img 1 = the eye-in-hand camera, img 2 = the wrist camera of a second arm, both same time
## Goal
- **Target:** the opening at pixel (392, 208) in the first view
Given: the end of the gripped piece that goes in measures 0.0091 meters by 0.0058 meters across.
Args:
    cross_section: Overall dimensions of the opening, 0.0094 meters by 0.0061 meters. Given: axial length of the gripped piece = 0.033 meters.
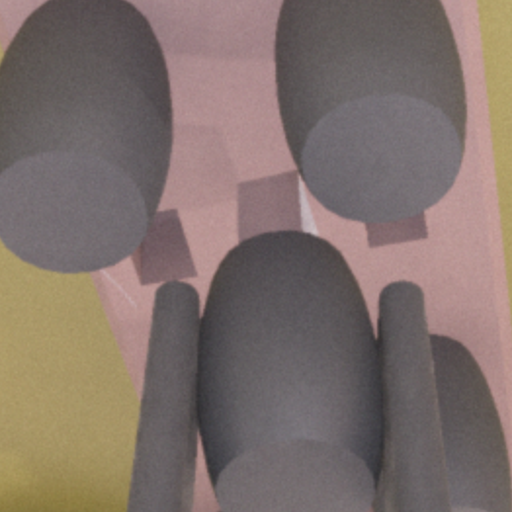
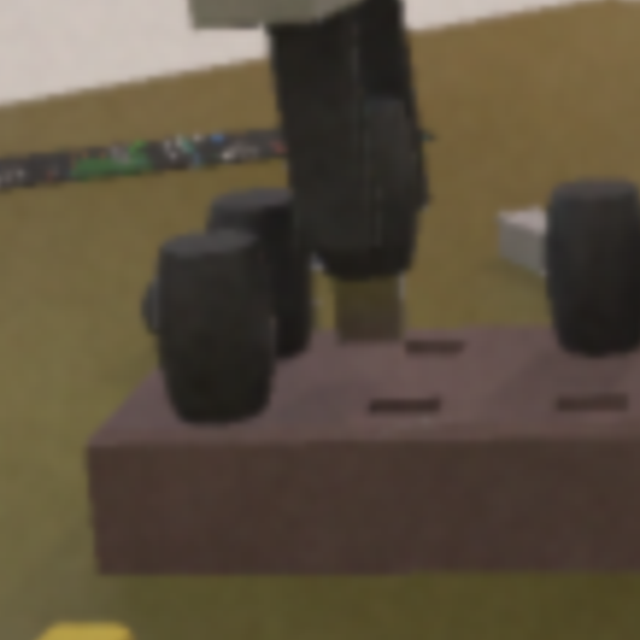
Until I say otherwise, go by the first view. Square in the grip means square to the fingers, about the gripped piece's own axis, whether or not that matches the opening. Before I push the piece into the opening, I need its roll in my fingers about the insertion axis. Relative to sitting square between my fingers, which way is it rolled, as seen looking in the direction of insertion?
Counterclockwise

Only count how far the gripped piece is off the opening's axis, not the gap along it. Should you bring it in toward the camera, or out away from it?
Out away from it

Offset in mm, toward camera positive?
5.7 mm

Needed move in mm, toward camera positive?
-5.7 mm

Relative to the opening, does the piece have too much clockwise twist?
No.

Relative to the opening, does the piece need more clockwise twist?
Yes.

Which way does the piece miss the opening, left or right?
left

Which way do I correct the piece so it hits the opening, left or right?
right
